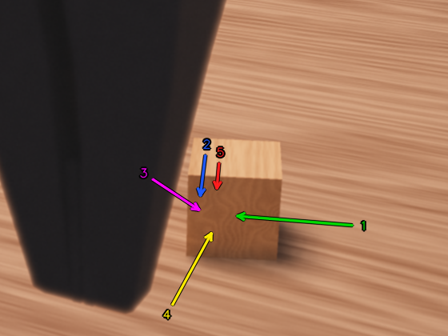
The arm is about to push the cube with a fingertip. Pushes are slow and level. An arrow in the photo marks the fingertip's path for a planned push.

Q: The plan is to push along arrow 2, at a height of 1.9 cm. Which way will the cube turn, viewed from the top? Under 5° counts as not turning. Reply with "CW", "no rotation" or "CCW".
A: CCW
